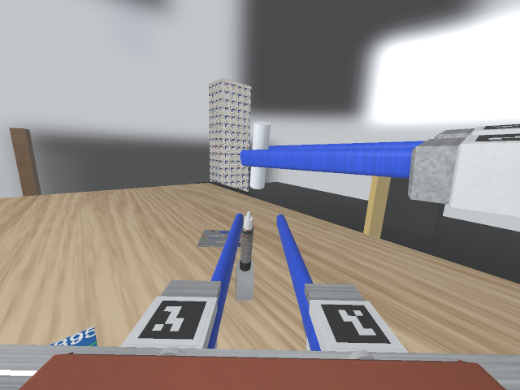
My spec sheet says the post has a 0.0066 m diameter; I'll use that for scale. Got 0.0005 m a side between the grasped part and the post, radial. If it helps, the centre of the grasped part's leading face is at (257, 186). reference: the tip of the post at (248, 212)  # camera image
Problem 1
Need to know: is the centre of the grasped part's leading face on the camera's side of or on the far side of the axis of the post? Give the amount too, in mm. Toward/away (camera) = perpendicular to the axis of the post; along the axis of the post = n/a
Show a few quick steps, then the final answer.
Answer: Leading end at (257, 186), post at (248, 212)
Gap along the axis ≈ 19.0 mm
Pushed straight on, it lands at (255, 209)
Its miss has a component of 3.6 px away from the camera
Scale that way ≈ 0.78 px/mm
Offset = 3.6 / 0.78 = 4.6 mm
Answer: 4.6 mm to the far side

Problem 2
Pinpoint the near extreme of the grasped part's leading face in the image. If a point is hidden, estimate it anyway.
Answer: (256, 189)

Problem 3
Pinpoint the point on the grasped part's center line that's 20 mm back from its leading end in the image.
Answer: (259, 158)

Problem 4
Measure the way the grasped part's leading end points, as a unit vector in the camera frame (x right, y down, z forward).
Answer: [-0.08, 0.86, 0.50]

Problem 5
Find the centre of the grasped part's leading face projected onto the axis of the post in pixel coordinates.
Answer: (250, 188)

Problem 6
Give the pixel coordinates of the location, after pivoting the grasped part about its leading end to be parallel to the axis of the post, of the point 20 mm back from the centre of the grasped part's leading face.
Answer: (259, 158)
